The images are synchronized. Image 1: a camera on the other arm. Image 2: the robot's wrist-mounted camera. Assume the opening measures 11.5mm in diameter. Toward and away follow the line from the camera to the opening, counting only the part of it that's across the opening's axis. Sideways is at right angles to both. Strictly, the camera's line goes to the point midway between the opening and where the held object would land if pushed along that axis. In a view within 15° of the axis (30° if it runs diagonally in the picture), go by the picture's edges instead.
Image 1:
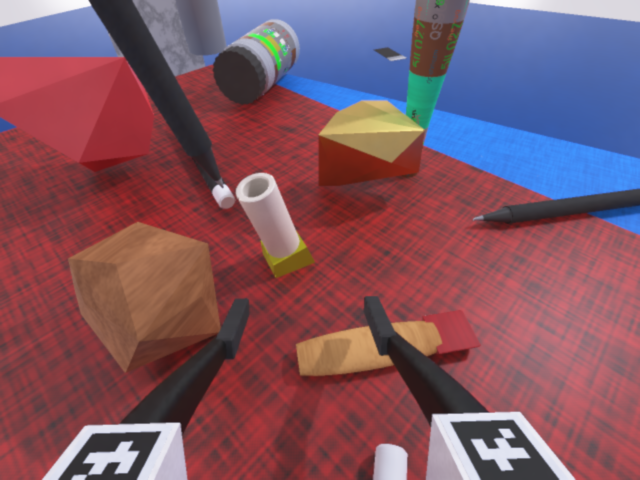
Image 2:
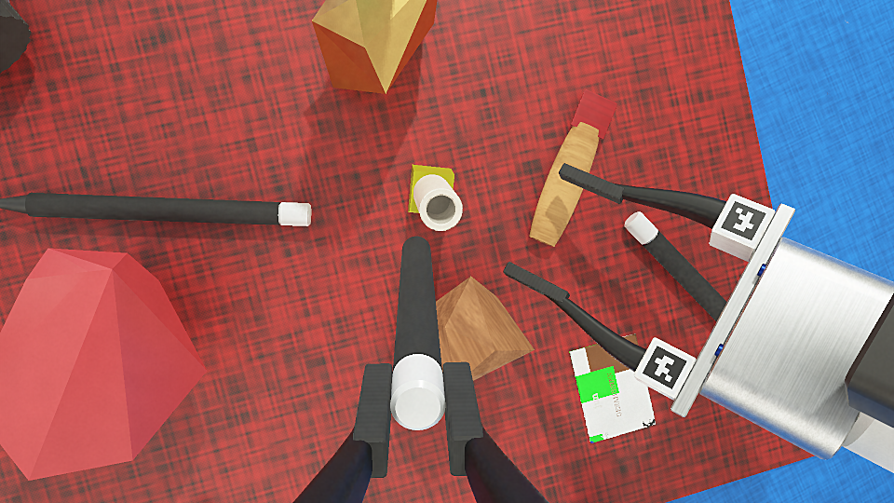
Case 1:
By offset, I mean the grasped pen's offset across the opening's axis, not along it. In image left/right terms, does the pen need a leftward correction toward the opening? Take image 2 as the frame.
No

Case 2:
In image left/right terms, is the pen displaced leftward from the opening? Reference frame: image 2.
Yes

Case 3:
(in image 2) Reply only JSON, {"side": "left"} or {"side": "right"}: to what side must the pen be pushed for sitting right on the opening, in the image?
{"side": "right"}

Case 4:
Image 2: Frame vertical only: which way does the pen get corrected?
Toward the top

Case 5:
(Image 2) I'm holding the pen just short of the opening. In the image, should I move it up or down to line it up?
up

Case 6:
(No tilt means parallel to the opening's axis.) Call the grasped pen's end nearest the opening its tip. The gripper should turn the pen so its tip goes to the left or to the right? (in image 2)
So the tip goes to the left.

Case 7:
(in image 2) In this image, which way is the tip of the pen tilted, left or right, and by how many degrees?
Right, 4 degrees
